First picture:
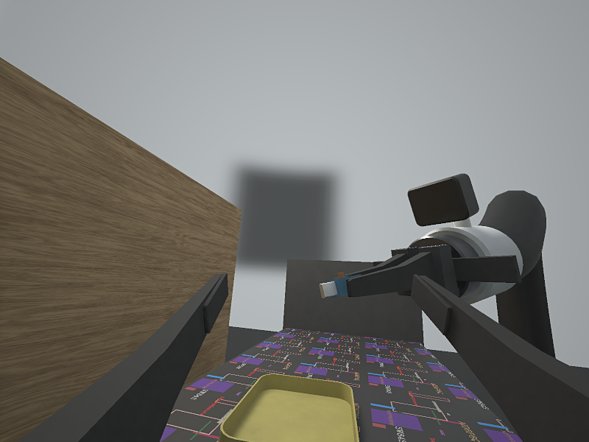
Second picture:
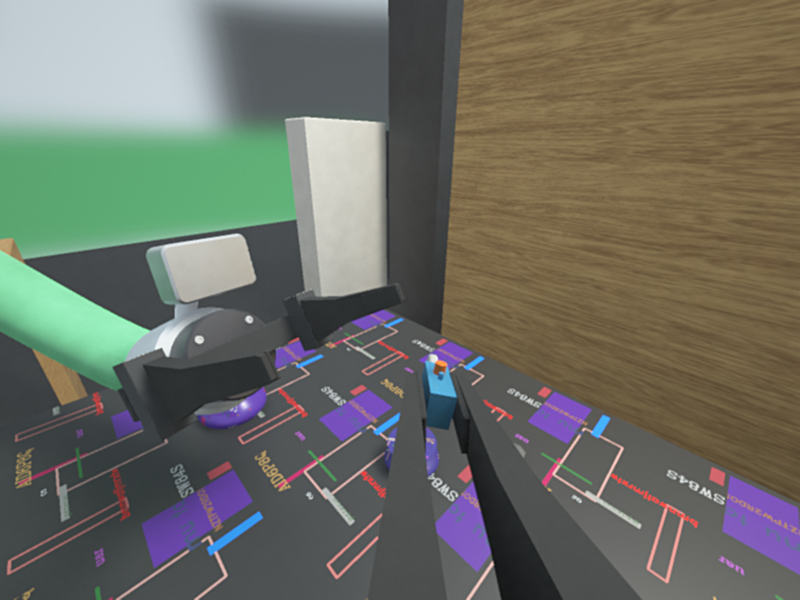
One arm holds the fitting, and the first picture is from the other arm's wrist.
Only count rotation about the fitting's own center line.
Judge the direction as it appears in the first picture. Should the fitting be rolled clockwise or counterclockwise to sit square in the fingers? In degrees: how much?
Clockwise, 10.9°
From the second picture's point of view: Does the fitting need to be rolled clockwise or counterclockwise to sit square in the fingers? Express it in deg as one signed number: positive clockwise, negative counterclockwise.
-10.9
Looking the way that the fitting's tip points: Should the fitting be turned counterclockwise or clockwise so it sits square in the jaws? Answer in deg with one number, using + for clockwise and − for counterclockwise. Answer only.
-10.9
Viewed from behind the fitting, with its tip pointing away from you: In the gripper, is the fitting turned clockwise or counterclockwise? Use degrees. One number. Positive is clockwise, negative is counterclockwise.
10.9
